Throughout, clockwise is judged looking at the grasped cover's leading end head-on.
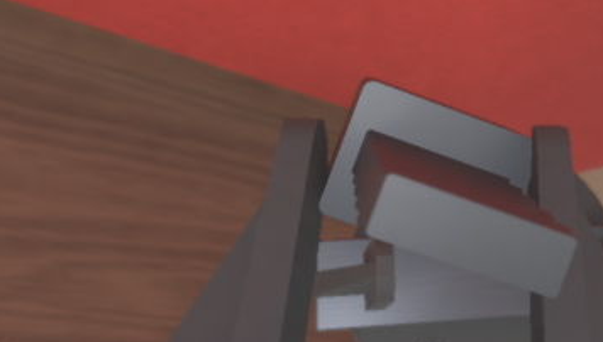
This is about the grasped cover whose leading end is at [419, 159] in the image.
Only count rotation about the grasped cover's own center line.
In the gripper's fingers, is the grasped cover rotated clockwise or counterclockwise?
counterclockwise
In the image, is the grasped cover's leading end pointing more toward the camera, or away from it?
away
